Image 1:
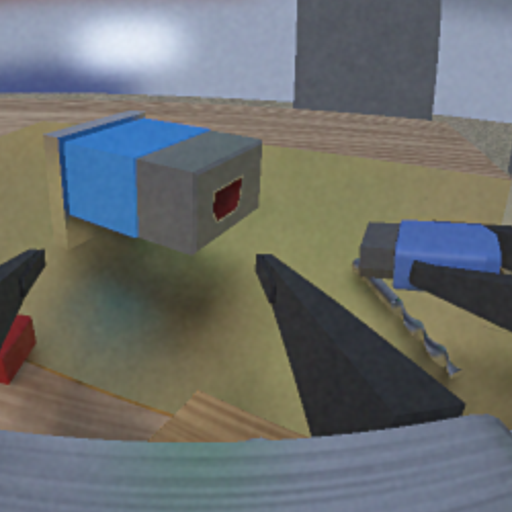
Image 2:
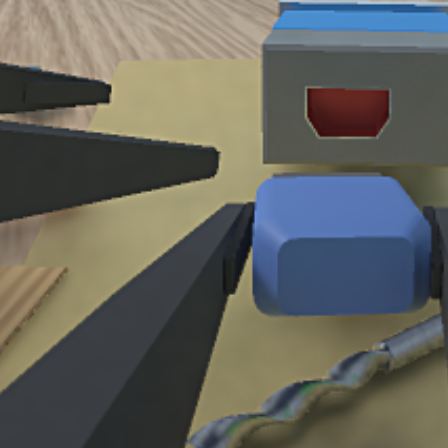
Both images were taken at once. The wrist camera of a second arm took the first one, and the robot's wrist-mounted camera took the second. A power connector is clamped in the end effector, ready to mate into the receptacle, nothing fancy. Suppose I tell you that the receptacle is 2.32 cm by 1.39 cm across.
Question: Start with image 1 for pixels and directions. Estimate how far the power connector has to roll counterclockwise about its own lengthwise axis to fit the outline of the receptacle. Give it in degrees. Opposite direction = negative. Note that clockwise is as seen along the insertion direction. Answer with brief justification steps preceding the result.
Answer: Across its leading end, its midline runs from (363, 266) to (364, 233)
Matched to the receptacle, that would run from (363, 266) to (364, 233)
So it's rolled about 0°
Answer: 0

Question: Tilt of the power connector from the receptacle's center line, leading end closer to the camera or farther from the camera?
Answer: Closer

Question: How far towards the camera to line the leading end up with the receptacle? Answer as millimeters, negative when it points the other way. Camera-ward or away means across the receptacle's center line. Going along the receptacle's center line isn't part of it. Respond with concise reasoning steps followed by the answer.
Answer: Image 1: leading end at (363, 250), receptacle at (227, 200)
Image 2: leading end at (325, 203), receptacle at (347, 112)
Let g be the gap along the axis, d the offset away from image 1's camera, and s the offset downward in image 1
s ≈ 5.5 mm
In image 1 it looks 54.0 mm out along the axis: 0.89 g + 0.45 d - 0.01 s = 54.0
In image 2 it looks -2.2 mm across the axis (right is positive): 0.94 d - 0.34 s = -2.2
Solving: g = 60.9 mm, d = -0.4 mm
Answer: -0.4

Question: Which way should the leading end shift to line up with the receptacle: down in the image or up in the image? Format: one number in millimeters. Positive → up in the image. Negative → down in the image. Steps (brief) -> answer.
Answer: Leading end at (363, 250), receptacle at (227, 200)
Gap along the axis ≈ 60.8 mm
Pushed straight in, it lands at (223, 212)
Its miss has a component of 13.1 px down in the image
Scale that way ≈ 2.39 px/mm
Offset = 13.1 / 2.39 = 5.5 mm
Answer: 5.5

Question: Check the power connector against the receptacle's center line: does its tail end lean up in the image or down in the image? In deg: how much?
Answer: Up, 10 degrees

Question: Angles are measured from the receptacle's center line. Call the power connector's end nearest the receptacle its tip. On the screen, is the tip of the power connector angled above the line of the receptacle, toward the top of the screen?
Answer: No
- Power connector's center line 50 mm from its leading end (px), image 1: (495, 259)
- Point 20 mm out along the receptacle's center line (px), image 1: (270, 211)
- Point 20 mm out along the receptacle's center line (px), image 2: (345, 131)
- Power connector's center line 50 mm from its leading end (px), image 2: (346, 275)
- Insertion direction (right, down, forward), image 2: [0.01, -0.21, 0.98]
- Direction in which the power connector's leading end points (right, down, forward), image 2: [-0.11, -0.08, 0.99]
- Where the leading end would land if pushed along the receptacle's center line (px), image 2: (337, 128)
